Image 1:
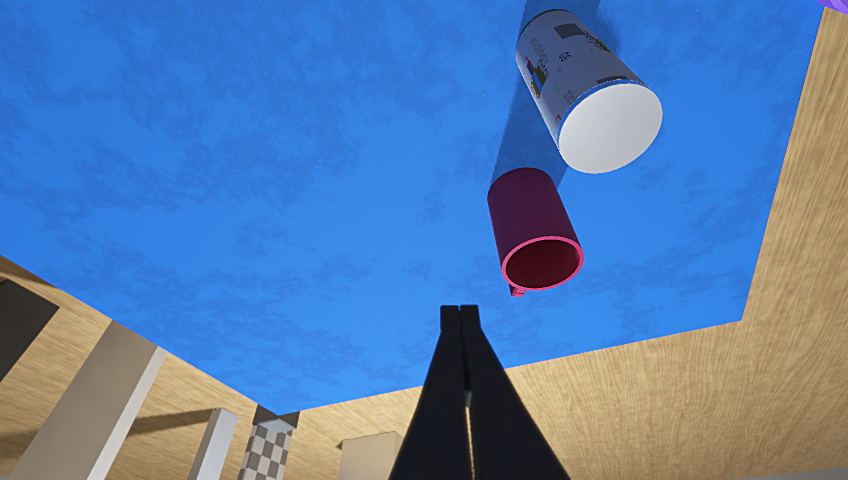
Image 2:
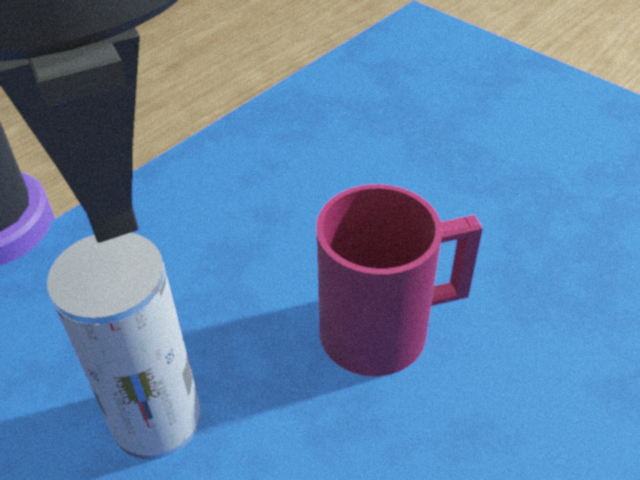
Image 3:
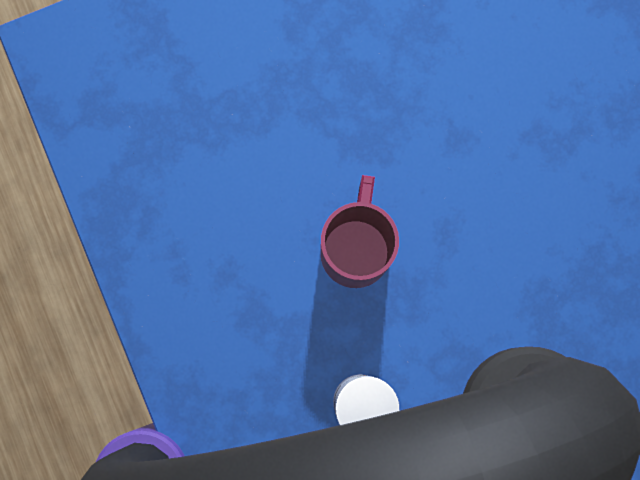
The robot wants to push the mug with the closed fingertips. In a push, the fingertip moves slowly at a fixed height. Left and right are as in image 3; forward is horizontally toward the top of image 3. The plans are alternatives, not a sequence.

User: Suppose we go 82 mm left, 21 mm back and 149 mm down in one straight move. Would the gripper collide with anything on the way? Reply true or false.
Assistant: true

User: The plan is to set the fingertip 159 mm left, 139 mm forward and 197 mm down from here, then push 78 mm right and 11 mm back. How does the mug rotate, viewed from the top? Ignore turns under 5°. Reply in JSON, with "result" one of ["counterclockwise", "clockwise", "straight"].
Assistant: {"result": "counterclockwise"}

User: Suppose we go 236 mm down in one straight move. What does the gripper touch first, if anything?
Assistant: Nothing

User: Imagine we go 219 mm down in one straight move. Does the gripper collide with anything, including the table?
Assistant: No
